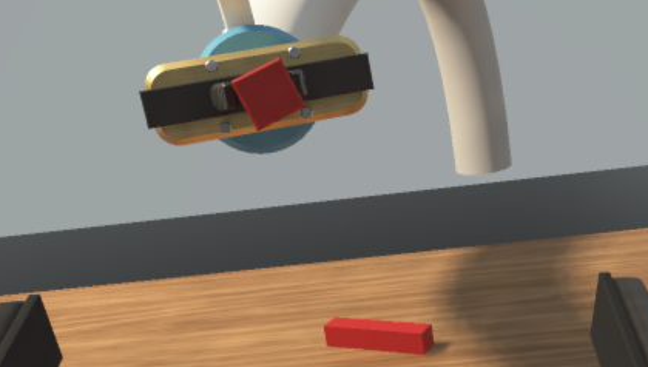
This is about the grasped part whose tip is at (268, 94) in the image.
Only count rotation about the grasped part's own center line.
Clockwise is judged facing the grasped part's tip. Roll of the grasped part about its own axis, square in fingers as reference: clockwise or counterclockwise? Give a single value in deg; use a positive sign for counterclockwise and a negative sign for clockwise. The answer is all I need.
16.8
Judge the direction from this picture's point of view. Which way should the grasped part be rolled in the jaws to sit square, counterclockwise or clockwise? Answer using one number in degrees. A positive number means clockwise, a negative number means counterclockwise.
16.8
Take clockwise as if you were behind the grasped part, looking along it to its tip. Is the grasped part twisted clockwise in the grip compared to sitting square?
yes
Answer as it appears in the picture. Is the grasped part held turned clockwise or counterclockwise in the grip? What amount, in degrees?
16.8° counterclockwise
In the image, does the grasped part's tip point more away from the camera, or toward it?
toward
